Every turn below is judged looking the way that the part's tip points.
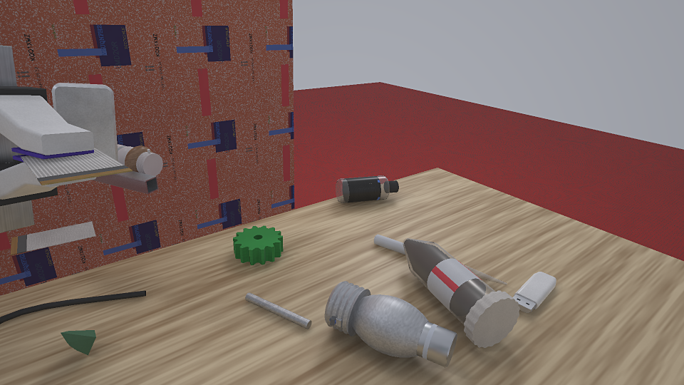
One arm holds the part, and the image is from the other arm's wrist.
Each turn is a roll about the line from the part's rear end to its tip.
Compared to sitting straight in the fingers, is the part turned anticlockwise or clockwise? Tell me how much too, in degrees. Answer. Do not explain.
5 degrees clockwise
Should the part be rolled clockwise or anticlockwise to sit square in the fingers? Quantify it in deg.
5 degrees anticlockwise
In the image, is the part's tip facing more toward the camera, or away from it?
toward
